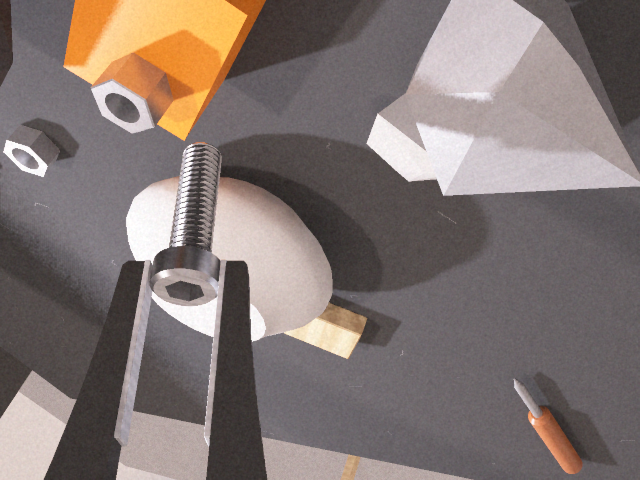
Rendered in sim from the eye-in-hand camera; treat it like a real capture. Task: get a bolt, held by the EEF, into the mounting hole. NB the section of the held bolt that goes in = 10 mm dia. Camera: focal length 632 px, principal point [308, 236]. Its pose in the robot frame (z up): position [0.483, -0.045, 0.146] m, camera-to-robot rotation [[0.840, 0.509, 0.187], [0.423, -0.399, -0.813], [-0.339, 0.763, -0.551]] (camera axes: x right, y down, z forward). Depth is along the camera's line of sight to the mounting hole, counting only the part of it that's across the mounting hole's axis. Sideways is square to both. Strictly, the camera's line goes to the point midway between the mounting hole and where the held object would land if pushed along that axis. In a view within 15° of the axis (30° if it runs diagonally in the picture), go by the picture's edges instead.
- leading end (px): [202, 154]
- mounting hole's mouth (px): [122, 108]
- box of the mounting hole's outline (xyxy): [104, 93, 139, 122]
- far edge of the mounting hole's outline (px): [117, 117]
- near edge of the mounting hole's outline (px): [127, 98]
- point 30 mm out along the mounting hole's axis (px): [61, 187]
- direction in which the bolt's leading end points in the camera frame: [0.00, -0.81, 0.58]
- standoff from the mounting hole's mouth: 8.5 mm
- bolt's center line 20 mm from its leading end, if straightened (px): [166, 212]
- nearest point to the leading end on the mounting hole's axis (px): [106, 129]
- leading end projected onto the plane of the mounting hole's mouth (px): [216, 132]
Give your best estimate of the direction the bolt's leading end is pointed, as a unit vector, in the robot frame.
[-0.31, -0.15, -0.94]
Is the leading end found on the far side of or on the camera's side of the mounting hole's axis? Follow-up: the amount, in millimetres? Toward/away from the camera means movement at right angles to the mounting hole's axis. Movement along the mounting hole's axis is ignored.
15.7 mm to the camera's side
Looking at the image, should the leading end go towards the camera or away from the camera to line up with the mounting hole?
away
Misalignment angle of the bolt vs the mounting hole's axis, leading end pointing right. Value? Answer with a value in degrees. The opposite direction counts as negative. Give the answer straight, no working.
-17
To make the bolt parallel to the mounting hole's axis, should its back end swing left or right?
left
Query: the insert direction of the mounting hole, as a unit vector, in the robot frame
[0.00, 0.00, -1.00]
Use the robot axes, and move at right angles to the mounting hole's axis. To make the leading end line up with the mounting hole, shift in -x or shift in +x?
-x
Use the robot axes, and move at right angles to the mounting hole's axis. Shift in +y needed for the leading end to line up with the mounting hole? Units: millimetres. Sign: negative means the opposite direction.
-13.0
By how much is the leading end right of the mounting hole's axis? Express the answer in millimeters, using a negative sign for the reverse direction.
23.5
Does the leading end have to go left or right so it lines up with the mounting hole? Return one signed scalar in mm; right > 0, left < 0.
-23.5
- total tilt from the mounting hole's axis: 20°
